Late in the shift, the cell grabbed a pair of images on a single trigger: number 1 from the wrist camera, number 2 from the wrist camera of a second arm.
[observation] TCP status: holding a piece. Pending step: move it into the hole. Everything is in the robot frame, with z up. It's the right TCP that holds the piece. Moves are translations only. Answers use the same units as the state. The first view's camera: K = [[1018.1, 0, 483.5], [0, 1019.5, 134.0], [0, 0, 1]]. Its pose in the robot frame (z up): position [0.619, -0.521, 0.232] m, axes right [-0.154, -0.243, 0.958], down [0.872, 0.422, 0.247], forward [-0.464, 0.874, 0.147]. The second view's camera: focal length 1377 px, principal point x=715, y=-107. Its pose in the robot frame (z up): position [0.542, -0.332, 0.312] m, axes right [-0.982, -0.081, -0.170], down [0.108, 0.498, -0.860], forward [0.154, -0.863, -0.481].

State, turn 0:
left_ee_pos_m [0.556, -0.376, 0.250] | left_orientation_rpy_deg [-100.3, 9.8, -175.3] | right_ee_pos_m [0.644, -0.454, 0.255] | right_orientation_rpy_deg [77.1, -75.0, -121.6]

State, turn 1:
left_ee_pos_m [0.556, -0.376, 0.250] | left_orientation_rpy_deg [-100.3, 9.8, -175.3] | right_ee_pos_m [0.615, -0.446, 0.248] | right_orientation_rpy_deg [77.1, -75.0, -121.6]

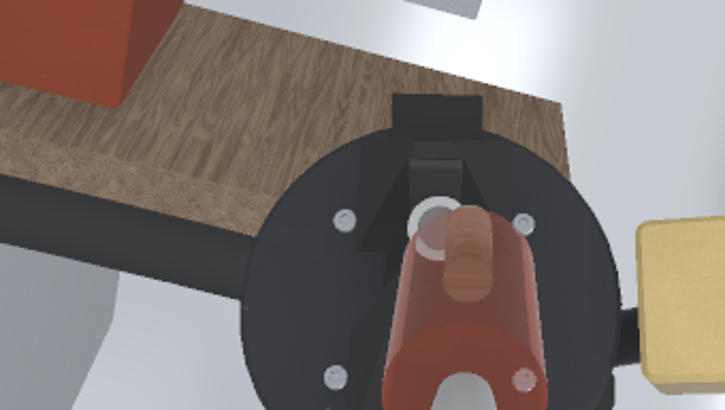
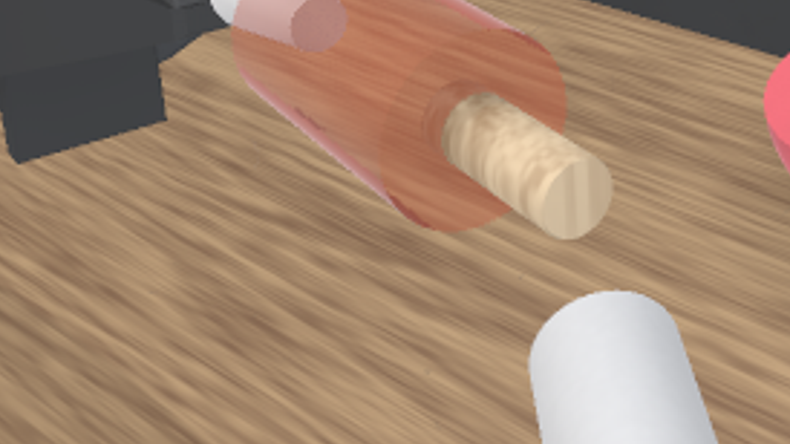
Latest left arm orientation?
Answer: [-100.3, 9.8, -175.3]
